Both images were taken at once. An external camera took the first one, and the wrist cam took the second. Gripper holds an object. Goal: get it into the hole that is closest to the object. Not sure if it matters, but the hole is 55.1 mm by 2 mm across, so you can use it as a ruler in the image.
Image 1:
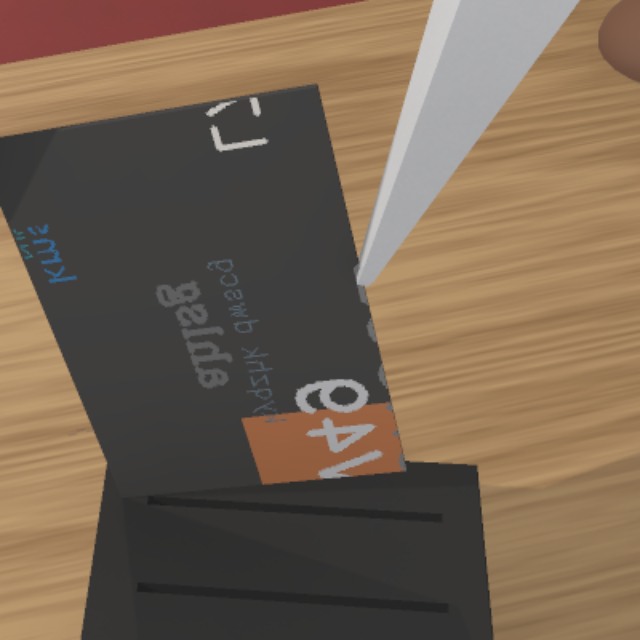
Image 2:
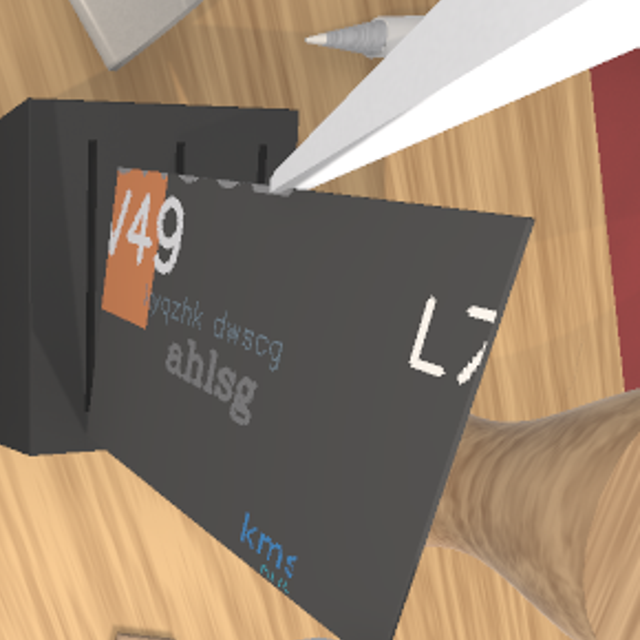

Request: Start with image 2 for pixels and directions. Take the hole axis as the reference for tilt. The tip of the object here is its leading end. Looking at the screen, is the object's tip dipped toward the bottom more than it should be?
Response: No

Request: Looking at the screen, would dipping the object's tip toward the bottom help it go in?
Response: Yes

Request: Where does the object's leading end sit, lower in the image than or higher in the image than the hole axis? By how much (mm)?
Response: 6 mm lower

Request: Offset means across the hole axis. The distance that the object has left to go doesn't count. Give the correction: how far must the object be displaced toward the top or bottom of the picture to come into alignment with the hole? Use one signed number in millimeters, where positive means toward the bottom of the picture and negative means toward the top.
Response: -6 mm

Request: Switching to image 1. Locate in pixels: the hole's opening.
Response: x=293, y=509

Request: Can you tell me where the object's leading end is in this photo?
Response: x=260, y=483

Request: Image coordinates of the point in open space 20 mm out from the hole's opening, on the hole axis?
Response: x=297, y=437

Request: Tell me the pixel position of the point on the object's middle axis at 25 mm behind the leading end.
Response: x=230, y=391

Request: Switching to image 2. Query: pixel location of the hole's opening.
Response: x=91, y=280

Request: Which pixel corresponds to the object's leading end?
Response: x=102, y=310

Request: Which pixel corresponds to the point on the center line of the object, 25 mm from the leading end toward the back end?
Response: x=165, y=340

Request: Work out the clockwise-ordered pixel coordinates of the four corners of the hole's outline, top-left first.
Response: x=88, y=141, x=97, y=141, x=93, y=409, x=85, y=410

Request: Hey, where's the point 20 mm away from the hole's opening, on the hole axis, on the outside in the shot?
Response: x=139, y=274

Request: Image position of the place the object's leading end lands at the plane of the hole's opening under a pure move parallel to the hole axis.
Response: x=89, y=311

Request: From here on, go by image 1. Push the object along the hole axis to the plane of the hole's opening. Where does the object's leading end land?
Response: x=259, y=505

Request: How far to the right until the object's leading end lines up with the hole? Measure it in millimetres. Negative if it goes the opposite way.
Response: 6

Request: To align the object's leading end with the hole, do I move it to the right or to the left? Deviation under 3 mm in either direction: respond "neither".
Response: Right
